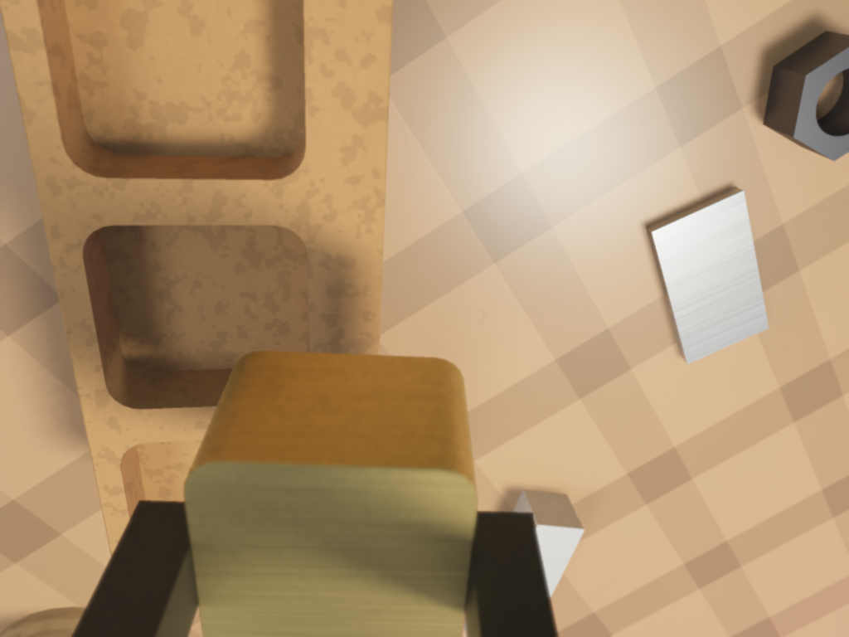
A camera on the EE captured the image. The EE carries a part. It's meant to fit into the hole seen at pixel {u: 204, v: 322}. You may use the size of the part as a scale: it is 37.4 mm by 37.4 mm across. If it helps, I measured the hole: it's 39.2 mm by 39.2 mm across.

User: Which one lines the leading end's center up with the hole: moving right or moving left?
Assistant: Left
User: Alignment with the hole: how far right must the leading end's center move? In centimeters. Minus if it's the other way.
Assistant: -2.63
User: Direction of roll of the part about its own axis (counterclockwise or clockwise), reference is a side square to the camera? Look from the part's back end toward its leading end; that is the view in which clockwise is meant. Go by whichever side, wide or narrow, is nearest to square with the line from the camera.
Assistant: Counterclockwise
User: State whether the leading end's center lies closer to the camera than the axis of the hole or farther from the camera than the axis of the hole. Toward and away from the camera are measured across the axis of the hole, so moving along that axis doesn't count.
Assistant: Farther
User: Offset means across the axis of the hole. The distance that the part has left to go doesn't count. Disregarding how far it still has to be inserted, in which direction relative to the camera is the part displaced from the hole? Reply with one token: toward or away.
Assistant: away
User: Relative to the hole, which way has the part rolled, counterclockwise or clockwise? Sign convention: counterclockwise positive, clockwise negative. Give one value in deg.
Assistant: +1
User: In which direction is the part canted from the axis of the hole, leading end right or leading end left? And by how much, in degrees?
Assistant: Right, 9°
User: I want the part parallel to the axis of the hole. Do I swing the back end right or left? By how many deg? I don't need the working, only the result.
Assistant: Right, 9°
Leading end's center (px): x=348, y=447
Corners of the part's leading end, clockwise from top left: x=230, y=348, x=467, y=357, x=450, y=532, x=245, y=526
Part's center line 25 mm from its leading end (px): x=334, y=560
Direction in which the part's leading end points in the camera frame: [-0.01, -0.46, 0.89]
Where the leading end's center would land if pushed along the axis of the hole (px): x=339, y=363
